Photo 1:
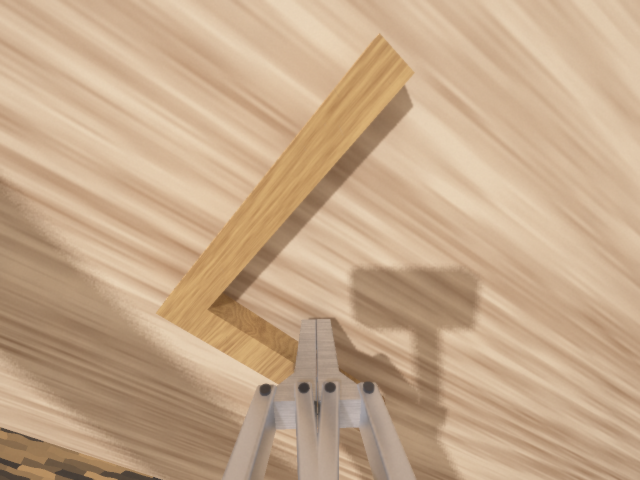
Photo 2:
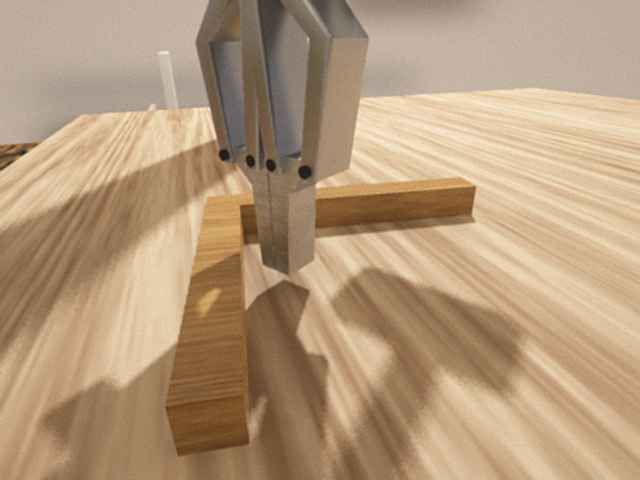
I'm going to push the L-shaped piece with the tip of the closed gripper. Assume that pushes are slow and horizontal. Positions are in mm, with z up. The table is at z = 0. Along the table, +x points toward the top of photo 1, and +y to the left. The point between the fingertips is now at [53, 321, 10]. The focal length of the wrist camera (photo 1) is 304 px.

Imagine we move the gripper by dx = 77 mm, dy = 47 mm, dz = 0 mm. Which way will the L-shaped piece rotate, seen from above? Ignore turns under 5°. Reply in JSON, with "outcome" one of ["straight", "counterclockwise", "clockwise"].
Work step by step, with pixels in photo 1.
The push goes from [316, 331] to [205, 191].
In photo 1, it goes mostly up.
The center of mass is at [284, 290].
The push's line passes through the center of mass.
Pushing up, through the center of mass, slides it with almost no turn.
Answer: {"outcome": "straight"}

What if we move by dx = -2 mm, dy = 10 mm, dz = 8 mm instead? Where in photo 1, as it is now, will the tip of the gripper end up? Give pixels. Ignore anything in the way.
[297, 345]
